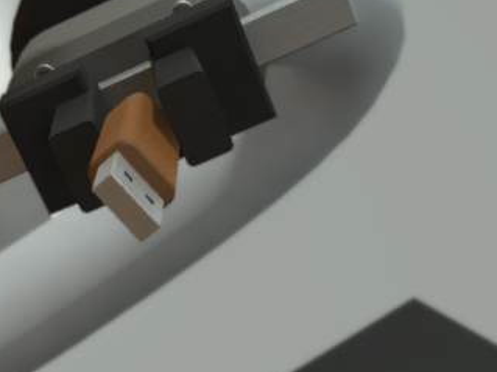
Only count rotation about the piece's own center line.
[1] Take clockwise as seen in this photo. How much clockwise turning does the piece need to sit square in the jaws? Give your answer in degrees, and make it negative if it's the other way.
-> +18.4
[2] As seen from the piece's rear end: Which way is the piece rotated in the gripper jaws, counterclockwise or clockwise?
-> Clockwise
